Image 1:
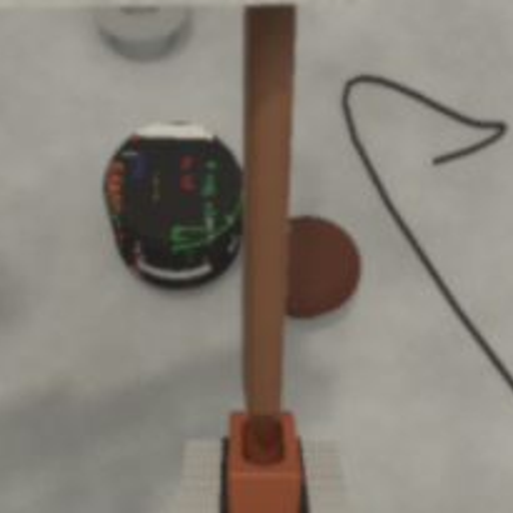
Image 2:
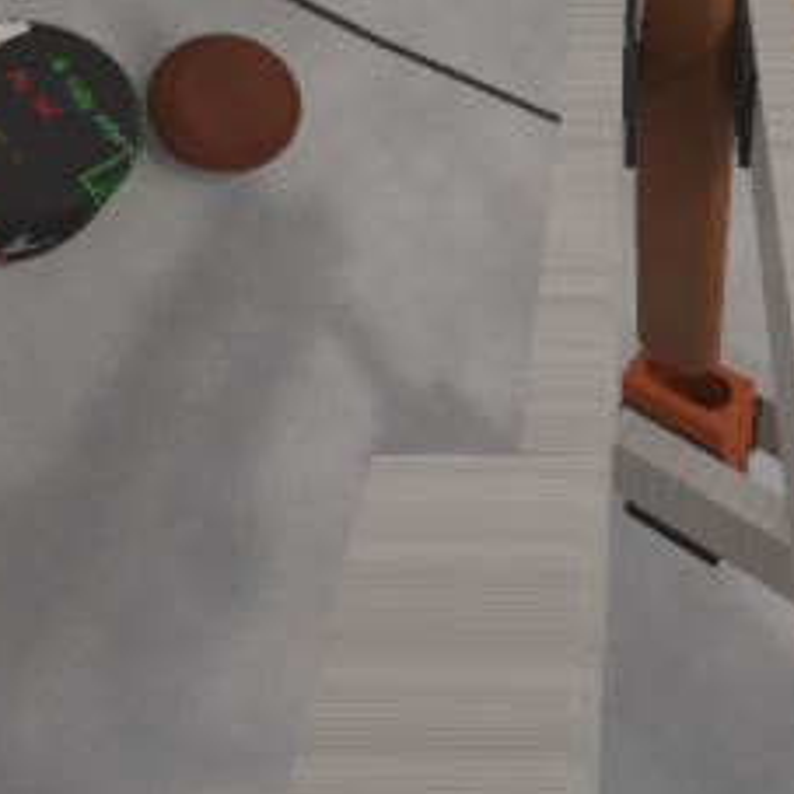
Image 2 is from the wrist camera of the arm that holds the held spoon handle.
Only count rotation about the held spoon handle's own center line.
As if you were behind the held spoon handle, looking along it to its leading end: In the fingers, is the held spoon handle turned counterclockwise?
no
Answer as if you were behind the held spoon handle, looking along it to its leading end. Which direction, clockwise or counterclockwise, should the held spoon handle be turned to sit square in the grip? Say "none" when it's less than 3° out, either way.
counterclockwise
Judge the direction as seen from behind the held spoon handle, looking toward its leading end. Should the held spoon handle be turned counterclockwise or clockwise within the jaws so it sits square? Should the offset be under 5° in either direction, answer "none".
counterclockwise
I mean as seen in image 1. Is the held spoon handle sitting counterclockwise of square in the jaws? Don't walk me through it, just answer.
no
